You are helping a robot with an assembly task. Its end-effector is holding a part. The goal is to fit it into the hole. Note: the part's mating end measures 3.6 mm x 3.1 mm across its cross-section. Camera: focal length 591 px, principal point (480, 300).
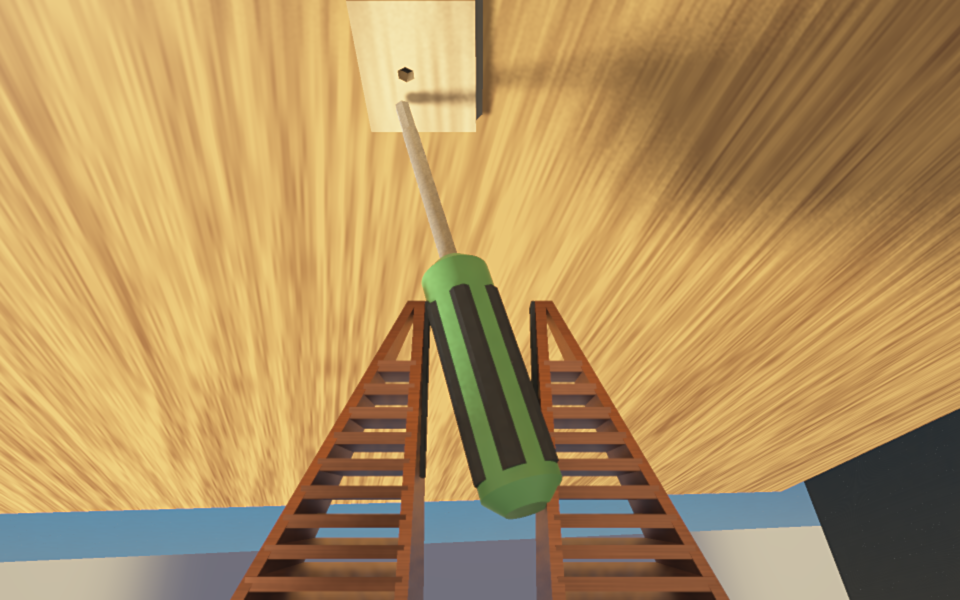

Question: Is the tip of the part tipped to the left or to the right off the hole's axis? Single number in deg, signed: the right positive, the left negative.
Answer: -15

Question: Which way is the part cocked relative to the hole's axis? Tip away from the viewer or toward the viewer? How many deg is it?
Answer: away, 4°

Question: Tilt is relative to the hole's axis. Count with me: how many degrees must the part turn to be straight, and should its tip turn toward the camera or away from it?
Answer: 4 degrees, toward the camera.

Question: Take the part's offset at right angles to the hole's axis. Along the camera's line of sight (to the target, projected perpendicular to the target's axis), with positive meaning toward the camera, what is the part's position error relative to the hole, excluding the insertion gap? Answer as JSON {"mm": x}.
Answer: {"mm": -7}

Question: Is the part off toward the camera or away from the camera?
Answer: away from the camera

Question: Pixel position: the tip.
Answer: (401, 105)

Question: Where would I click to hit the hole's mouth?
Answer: (405, 74)

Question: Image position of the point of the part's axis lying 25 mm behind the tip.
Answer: (424, 177)

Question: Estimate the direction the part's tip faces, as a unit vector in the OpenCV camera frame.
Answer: [-0.27, -0.80, 0.54]

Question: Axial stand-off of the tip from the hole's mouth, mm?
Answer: 3 mm

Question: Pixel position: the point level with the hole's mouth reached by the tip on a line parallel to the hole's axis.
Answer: (402, 98)
